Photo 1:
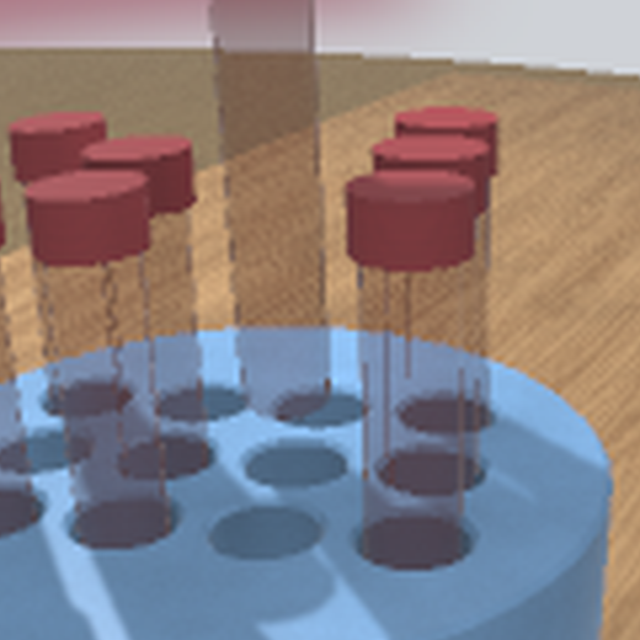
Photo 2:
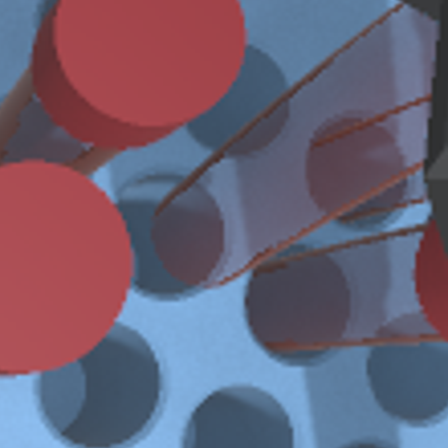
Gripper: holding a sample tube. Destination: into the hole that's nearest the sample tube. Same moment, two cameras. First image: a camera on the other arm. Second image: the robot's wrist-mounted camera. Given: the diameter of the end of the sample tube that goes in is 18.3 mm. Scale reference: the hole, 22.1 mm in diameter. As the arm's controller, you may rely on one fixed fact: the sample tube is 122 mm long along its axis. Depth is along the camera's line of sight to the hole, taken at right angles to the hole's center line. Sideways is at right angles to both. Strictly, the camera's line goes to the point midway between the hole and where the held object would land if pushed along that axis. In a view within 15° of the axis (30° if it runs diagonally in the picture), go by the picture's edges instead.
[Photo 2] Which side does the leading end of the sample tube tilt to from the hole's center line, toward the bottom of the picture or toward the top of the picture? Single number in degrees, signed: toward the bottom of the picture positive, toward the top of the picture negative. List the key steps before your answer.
Leading end at (201, 236)
50 mm back along its center line: (363, 120)
If it were straight, that would be at (349, 183)
The difference has a component of 55.7 px toward the top of the picture
At about 7.91 px/mm, that's 55.7 / 7.91 = 7.0 mm
Its back end leans asin(7.0 / 50) = 8° that way, so its leading end points toward the bottom of the picture
Answer: 8

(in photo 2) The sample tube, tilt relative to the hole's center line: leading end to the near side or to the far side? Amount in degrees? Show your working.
Leading end at (201, 236)
50 mm back along its center line: (363, 120)
If it were straight, that would be at (349, 183)
The difference has a component of 36.9 px to the far side
At about 7.05 px/mm, that's 36.9 / 7.05 = 5.2 mm
Its back end leans asin(5.2 / 50) = 6° that way, so its leading end points to the near side
Answer: Near side, 6°
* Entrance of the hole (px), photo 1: (296, 461)
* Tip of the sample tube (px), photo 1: (286, 397)
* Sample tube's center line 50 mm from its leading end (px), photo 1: (272, 178)
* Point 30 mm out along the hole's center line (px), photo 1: (289, 328)
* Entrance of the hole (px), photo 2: (169, 232)
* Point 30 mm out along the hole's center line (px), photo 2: (235, 204)
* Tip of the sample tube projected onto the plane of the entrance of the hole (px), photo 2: (173, 247)
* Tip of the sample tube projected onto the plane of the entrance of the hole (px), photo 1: (289, 456)
